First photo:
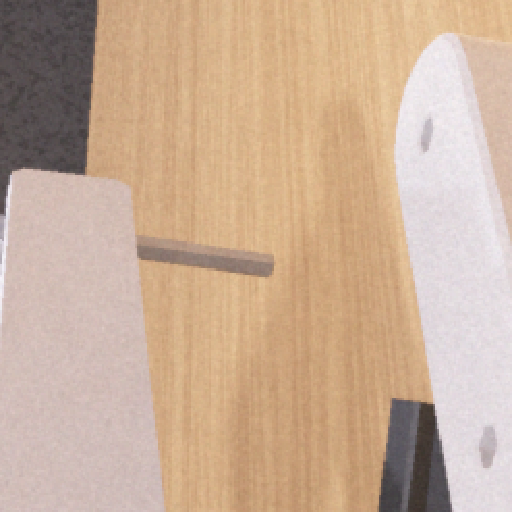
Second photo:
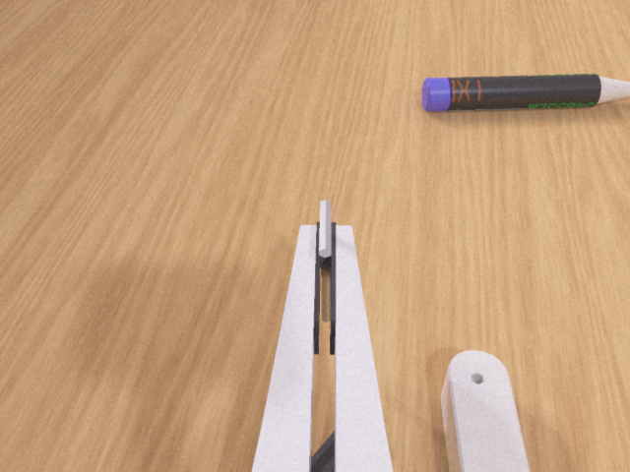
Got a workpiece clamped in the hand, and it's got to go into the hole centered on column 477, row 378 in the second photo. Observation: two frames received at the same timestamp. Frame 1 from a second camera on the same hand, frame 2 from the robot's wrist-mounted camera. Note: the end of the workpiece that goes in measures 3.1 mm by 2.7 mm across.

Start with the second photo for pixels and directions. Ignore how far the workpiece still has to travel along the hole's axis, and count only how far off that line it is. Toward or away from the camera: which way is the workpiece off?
Away from the camera

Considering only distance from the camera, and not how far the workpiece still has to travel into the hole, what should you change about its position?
Move it closer to the camera

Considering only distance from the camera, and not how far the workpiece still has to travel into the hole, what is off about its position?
It is too far from the camera

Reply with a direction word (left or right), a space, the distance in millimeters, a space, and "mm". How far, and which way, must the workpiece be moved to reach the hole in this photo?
right 43.3 mm

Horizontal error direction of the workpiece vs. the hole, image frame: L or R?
L
